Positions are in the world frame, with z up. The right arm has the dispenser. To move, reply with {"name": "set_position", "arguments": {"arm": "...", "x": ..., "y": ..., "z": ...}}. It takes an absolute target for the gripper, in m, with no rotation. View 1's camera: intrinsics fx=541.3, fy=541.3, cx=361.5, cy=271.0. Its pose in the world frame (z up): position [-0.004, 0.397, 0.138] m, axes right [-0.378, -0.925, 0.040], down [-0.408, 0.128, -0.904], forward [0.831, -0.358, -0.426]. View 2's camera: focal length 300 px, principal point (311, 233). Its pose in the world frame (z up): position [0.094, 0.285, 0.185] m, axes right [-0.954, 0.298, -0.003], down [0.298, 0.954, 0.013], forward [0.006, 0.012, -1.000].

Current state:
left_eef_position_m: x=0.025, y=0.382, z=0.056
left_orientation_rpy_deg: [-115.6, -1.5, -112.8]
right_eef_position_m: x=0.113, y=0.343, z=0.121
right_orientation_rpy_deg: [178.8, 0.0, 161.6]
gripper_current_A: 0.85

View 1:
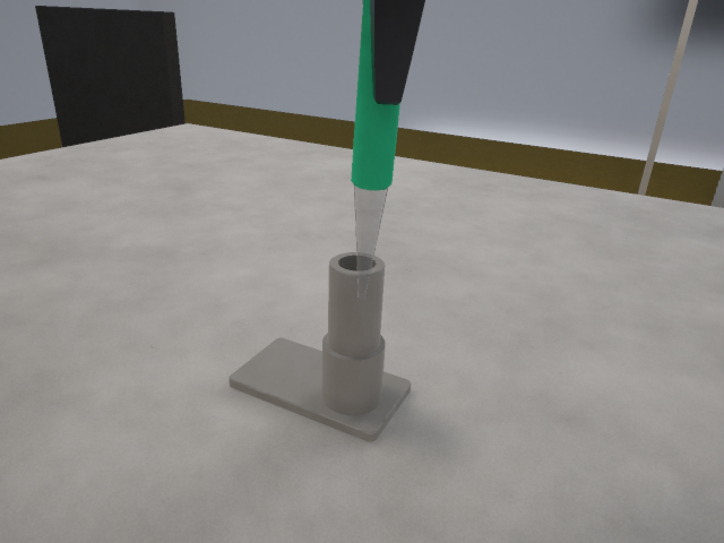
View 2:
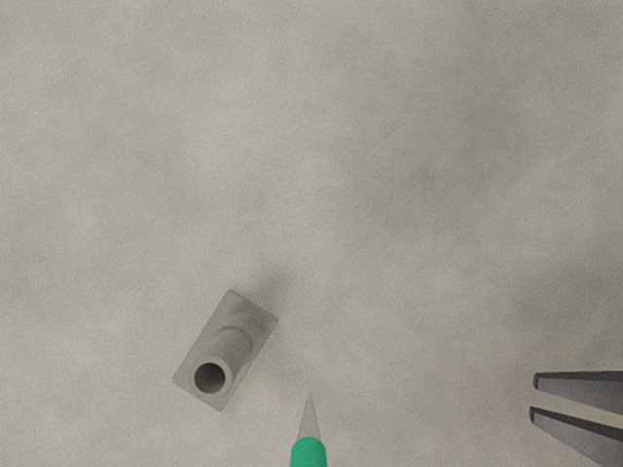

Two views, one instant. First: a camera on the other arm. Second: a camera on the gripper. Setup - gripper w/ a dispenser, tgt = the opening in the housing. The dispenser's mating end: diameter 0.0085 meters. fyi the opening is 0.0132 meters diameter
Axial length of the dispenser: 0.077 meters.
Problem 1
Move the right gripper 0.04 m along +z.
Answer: {"name": "set_position", "arguments": {"arm": "right", "x": 0.113, "y": 0.343, "z": 0.161}}

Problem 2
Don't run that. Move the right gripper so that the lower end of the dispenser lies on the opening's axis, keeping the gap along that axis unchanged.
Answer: {"name": "set_position", "arguments": {"arm": "right", "x": 0.152, "y": 0.328, "z": 0.121}}
